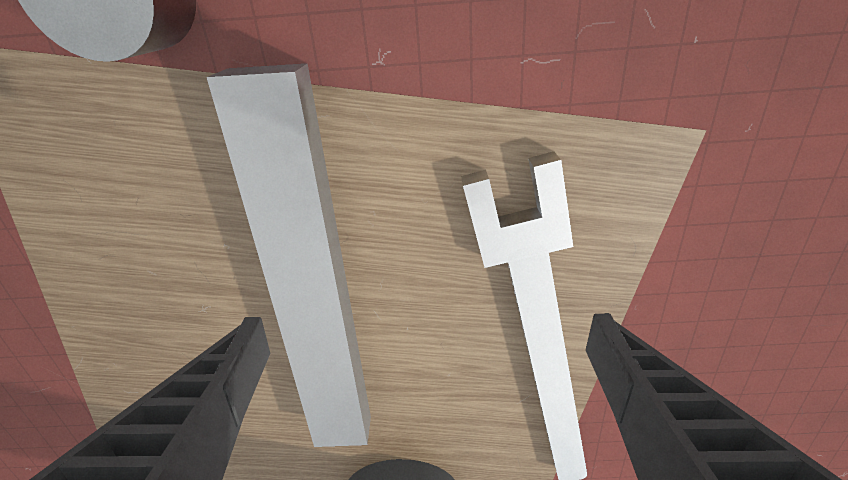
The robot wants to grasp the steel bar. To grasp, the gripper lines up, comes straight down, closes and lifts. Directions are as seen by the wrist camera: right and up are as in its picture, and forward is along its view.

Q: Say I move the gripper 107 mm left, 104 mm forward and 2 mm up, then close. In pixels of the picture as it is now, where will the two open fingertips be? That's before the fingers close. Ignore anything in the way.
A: (138, 289) and (319, 287)

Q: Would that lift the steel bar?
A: No

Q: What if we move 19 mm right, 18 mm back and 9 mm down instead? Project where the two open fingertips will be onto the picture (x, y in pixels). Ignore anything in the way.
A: (314, 385) and (687, 382)

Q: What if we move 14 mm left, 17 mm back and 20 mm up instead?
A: (193, 274) and (561, 270)

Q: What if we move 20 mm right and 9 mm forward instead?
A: (338, 329) and (639, 326)

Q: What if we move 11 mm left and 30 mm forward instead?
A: (266, 317) and (529, 315)

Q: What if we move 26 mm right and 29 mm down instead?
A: (351, 431) and (674, 428)

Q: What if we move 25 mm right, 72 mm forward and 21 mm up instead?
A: (375, 256) and (585, 253)

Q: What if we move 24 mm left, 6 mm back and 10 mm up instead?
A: (177, 306) and (515, 303)

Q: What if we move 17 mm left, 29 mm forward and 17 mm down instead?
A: (248, 363) and (514, 361)
